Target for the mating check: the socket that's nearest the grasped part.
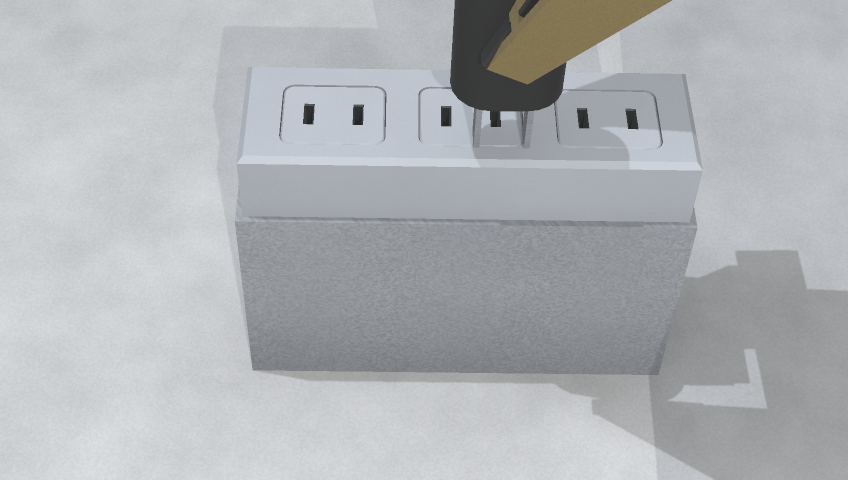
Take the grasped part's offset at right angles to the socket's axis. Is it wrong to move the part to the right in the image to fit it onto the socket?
Yes
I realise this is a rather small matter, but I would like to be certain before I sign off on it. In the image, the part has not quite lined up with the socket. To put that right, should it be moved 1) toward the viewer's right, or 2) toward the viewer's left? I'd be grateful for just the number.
2
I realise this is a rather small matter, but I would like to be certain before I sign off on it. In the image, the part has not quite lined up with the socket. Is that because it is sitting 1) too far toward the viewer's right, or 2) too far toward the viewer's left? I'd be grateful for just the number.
1
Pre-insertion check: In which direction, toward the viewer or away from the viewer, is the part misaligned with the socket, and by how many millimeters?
Toward the viewer, 9 mm
